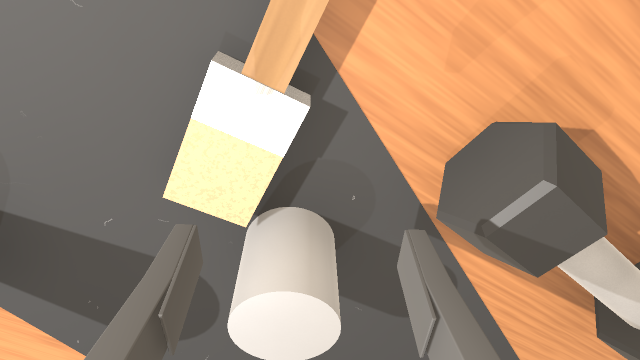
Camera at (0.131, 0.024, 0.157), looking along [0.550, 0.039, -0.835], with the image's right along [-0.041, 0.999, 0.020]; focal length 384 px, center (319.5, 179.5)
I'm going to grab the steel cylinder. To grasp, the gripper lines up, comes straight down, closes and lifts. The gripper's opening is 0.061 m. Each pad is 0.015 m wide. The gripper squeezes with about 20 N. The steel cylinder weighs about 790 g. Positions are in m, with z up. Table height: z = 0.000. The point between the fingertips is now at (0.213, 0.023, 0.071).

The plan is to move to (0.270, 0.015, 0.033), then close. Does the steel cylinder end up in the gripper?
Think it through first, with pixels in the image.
Open fingertips: (218, 280) and (348, 282)
Their height above the table: 0.033 m
Way in: clear.
The fingers overlap it by 0.022 m from their tips.
Width at the pads: 0.048 m
Once gripped, the pads press on it head-on.
Weight: about 790 g
Center of mass: (287, 280), 0.006 m horizontally from the middle of where it's gripped
The pads can hold that.
Answer: Yes.
